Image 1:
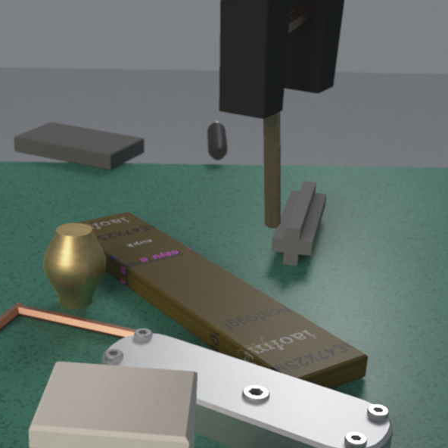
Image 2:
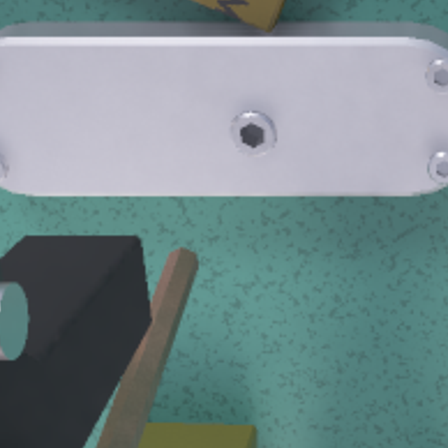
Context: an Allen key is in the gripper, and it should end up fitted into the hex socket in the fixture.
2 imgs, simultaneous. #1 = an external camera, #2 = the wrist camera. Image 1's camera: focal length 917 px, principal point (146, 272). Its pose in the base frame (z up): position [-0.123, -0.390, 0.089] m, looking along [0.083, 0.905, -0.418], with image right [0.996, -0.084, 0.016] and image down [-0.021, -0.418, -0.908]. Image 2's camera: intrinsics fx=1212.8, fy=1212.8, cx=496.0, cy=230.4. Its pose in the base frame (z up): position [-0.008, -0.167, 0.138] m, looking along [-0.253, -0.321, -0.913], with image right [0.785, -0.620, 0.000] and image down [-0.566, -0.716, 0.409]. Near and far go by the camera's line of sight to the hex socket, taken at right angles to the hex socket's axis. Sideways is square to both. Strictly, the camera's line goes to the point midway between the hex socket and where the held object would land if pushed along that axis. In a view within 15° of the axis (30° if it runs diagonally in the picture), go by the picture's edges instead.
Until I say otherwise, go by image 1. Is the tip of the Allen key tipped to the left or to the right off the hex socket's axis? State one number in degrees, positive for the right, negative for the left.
4
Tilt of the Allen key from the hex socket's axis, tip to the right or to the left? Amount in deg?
Right, 4°
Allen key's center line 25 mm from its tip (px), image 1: (271, 128)
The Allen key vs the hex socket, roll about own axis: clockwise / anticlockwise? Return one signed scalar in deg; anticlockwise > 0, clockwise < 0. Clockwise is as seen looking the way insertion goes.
0
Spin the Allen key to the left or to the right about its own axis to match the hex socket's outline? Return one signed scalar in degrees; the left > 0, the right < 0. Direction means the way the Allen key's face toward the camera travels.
0
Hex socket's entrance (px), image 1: (256, 391)
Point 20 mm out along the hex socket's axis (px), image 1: (261, 322)
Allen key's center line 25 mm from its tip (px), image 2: (132, 404)
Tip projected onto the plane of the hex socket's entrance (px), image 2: (255, 129)
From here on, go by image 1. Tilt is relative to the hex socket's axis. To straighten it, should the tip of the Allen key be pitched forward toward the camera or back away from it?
The tip should be pitched forward toward the camera.
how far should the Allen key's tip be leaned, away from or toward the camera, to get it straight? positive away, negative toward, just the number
-10°
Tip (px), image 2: (184, 258)
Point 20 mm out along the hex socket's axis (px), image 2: (225, 184)
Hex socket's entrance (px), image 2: (252, 135)
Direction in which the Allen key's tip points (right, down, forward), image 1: [0.08, 0.83, 0.55]
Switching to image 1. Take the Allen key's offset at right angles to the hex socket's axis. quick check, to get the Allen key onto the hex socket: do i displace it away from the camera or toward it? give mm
toward the camera, 0.7 mm
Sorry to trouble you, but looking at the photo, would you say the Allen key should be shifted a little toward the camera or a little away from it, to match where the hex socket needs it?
toward
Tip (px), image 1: (272, 225)
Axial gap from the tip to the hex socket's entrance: 45.8 mm
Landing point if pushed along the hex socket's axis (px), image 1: (259, 390)
